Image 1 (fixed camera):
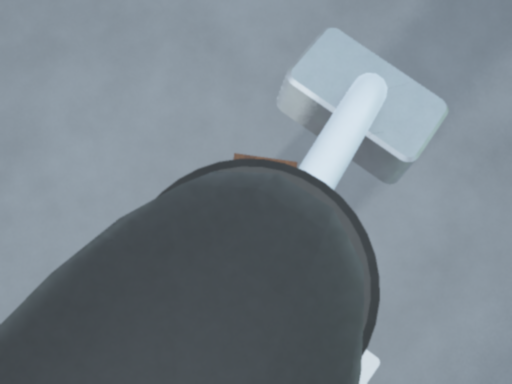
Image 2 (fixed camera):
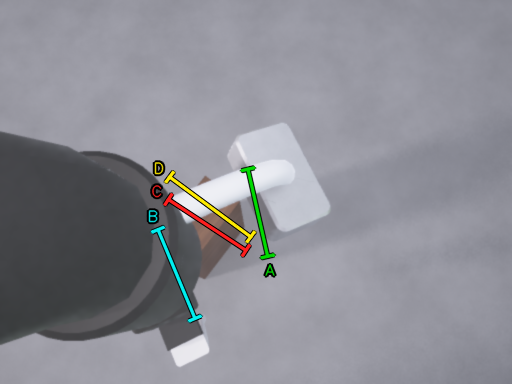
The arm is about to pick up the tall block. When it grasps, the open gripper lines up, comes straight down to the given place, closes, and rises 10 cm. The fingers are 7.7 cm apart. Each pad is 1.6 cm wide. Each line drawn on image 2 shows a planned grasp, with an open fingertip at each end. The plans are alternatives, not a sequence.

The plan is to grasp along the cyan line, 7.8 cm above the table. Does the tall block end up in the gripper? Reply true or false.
false

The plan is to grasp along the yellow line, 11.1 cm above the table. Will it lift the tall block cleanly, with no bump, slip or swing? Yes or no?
Yes

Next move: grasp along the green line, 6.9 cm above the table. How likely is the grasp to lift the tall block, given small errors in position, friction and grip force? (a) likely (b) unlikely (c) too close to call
b
